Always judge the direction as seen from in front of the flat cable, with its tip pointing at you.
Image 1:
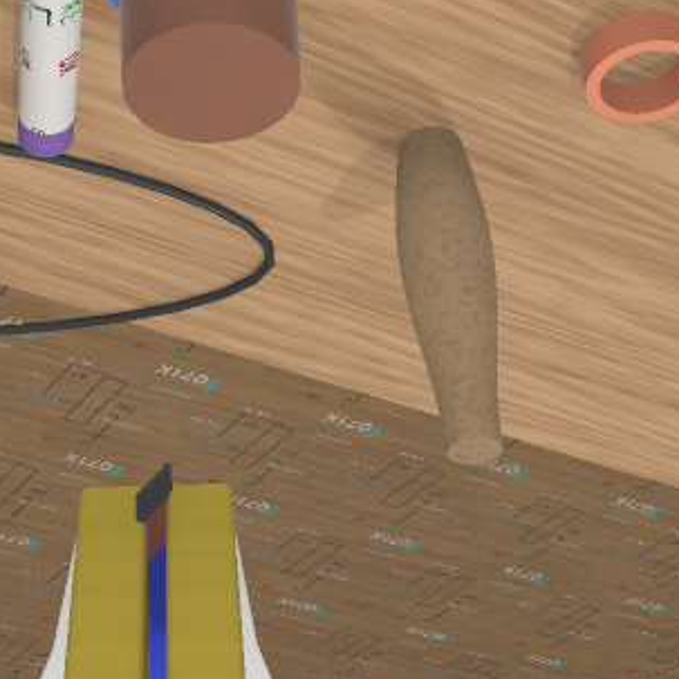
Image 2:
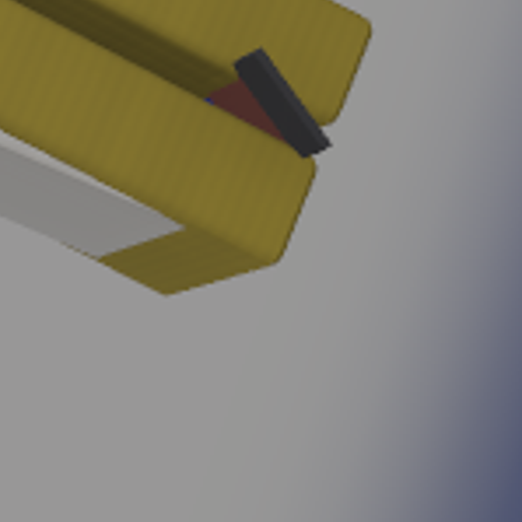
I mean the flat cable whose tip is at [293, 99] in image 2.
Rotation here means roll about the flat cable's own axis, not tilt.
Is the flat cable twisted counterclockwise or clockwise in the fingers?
clockwise
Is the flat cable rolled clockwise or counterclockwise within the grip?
clockwise
